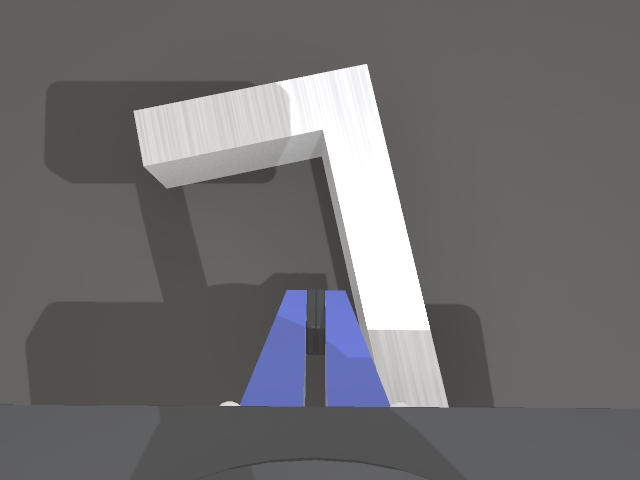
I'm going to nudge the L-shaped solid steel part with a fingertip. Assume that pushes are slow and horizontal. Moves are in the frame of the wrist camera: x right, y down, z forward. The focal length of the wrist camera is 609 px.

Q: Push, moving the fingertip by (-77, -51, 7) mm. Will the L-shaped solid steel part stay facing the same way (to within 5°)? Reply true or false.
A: true
